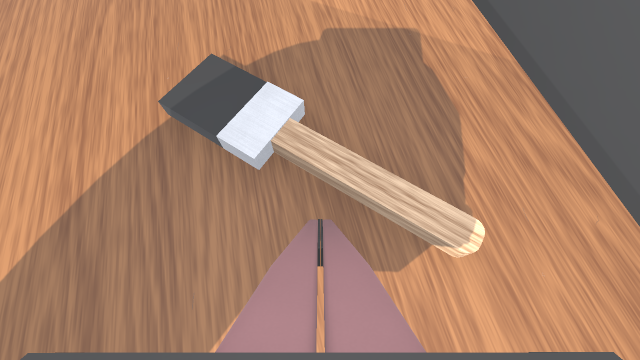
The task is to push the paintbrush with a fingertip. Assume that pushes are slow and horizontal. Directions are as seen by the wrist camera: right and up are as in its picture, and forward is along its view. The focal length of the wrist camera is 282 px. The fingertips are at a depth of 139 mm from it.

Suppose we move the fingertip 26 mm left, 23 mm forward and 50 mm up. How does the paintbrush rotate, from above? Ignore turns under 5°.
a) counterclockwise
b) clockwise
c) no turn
c
